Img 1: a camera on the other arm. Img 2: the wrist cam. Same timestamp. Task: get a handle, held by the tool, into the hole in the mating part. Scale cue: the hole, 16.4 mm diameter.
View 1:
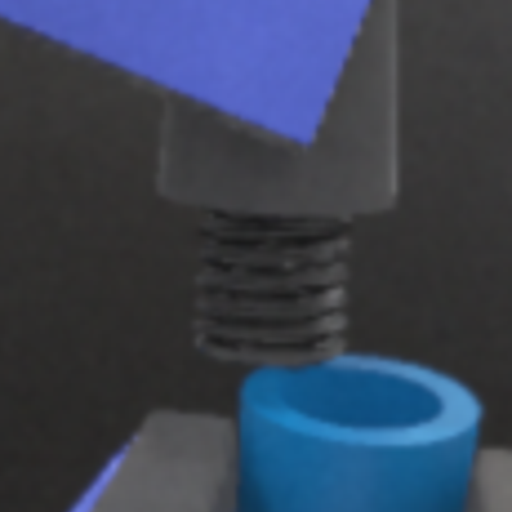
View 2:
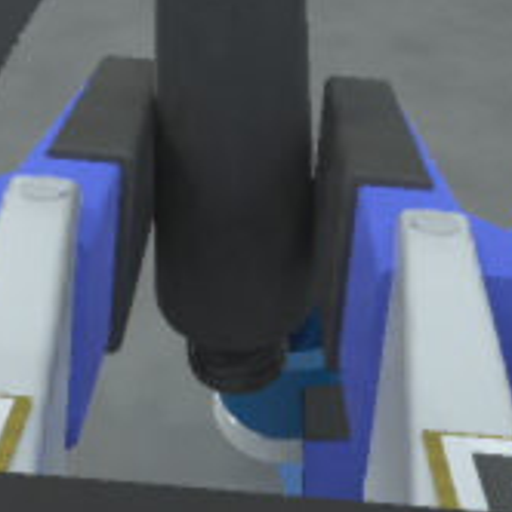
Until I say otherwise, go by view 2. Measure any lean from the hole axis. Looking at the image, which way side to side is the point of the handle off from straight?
Right
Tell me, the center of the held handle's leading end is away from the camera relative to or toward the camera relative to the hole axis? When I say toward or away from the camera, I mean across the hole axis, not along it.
Toward
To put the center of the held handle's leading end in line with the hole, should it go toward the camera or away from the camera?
Away
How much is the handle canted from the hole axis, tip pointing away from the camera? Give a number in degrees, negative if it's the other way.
3
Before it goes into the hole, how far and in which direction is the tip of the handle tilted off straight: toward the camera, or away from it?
3° away from the camera
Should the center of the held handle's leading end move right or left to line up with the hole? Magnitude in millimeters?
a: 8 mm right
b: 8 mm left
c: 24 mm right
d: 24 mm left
a
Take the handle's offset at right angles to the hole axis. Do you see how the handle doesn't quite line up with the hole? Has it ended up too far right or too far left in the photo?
It's ended up too far left.
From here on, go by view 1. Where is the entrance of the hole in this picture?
(360, 397)
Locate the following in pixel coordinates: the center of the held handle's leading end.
(269, 348)
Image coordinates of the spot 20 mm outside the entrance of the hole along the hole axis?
(381, 198)
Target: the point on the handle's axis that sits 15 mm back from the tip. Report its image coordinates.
(276, 205)
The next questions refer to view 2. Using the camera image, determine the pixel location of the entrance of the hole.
(292, 312)
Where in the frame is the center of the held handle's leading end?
(237, 354)
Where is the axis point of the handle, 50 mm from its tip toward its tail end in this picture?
(232, 100)
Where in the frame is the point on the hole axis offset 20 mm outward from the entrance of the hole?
(305, 221)
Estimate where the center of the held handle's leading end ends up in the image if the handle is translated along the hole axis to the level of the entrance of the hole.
(237, 358)
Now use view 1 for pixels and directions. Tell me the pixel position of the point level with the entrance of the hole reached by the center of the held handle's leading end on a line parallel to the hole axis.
(269, 356)
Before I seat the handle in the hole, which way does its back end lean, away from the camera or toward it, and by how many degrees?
Away from the camera, by 5 degrees.
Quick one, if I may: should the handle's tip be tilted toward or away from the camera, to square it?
Away
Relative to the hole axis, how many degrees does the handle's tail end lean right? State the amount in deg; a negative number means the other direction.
-2
